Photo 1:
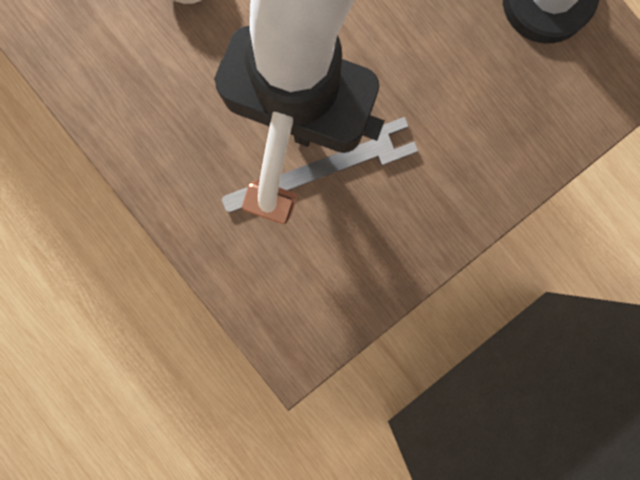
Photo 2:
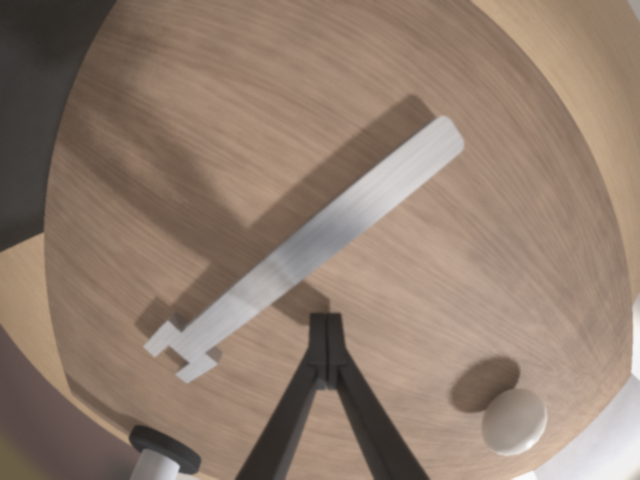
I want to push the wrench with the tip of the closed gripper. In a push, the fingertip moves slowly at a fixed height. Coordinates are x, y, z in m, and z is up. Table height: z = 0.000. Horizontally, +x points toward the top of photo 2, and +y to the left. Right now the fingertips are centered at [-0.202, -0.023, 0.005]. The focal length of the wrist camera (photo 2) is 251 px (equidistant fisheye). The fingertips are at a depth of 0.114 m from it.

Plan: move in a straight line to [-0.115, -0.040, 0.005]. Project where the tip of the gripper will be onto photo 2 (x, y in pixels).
[371, 130]

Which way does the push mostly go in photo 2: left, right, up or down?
up

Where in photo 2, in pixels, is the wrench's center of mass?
[256, 288]

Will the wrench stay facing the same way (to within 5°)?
No

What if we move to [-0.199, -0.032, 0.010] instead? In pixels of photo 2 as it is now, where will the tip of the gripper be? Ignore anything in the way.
[345, 328]

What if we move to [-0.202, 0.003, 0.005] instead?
[270, 325]
